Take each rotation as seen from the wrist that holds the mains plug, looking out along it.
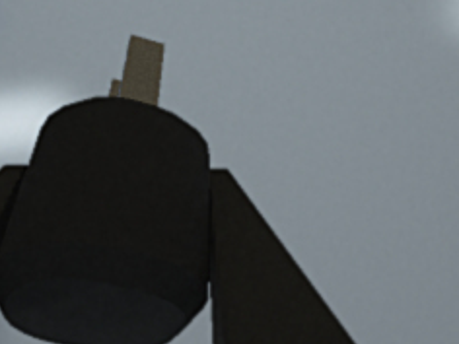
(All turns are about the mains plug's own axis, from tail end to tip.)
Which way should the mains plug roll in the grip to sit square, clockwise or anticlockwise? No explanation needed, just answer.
Anticlockwise
